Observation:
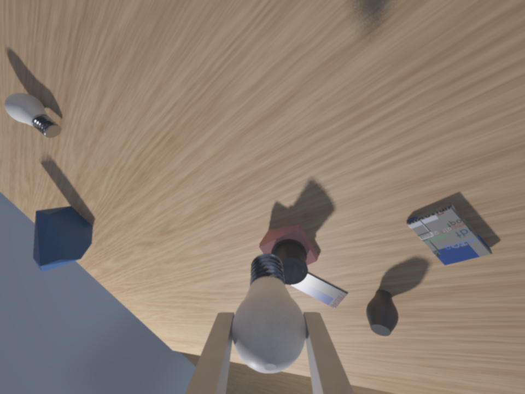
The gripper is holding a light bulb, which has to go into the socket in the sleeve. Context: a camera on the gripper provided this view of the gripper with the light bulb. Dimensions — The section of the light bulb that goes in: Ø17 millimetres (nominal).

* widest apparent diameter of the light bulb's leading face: 29 px
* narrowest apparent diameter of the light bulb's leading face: 22 px
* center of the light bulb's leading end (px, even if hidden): (266,264)
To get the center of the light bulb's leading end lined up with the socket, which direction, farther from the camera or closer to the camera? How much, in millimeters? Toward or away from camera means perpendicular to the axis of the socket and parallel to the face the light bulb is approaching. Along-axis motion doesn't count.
36 mm farther
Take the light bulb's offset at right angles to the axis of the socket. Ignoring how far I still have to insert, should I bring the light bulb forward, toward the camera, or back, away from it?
I should bring it back.
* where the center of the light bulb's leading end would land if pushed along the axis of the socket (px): (266,229)
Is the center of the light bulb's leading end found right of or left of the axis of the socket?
left
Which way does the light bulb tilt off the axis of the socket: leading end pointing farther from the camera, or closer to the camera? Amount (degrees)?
6 degrees closer
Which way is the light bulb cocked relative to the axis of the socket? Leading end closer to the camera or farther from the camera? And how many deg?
6 degrees closer
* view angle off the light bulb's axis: 43 degrees
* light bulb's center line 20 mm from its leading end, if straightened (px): (267,292)
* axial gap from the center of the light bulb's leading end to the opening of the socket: 38 mm
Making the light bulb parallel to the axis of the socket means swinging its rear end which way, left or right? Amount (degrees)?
0 degrees
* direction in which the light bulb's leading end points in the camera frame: [-0.02, -0.46, 0.89]
